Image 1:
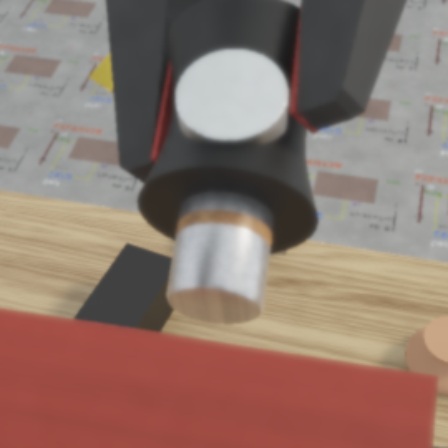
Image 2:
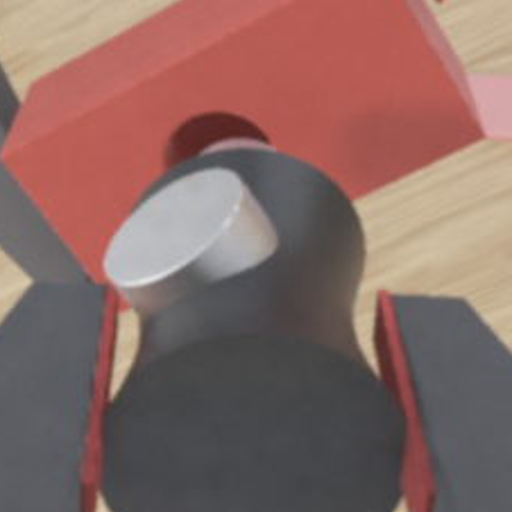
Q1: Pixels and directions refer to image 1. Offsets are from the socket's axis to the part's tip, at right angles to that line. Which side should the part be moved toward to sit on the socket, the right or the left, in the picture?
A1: right
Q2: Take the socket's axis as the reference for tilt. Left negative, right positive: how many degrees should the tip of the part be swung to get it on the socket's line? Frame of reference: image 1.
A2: -3°
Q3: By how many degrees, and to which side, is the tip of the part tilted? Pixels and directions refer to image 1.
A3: 3° to the right
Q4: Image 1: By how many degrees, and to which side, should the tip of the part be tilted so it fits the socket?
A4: 3° to the left
